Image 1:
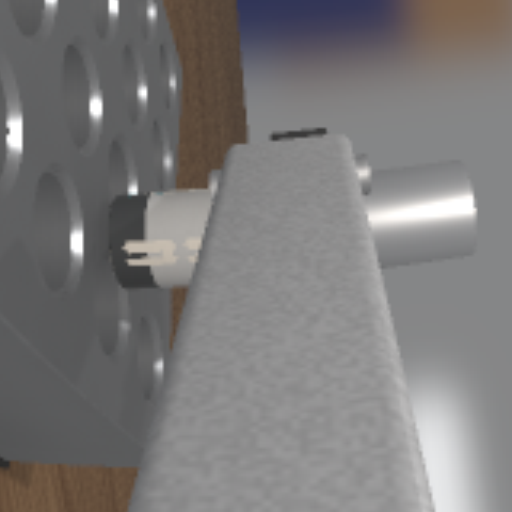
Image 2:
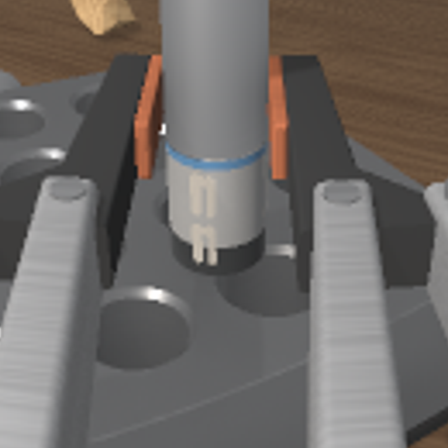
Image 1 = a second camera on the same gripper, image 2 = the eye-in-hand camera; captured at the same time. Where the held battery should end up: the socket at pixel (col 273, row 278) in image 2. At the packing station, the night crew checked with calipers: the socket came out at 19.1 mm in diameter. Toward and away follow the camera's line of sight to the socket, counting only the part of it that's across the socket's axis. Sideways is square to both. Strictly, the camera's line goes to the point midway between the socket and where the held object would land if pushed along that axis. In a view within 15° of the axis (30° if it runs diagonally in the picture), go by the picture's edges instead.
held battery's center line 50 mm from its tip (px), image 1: (387, 218)
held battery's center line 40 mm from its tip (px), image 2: (215, 67)
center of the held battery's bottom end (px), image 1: (121, 242)
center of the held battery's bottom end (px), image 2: (218, 247)
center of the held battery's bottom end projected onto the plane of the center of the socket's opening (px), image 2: (218, 258)
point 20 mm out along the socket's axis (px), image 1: (216, 301)
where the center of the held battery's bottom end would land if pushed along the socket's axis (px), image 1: (108, 242)

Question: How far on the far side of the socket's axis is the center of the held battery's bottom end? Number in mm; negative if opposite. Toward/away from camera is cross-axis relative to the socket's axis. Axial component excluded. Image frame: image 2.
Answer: 6.3

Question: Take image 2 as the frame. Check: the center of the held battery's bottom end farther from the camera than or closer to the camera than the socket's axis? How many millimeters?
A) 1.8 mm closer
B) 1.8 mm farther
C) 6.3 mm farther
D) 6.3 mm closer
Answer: C
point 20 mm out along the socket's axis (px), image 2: (276, 195)
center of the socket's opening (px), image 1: (112, 306)
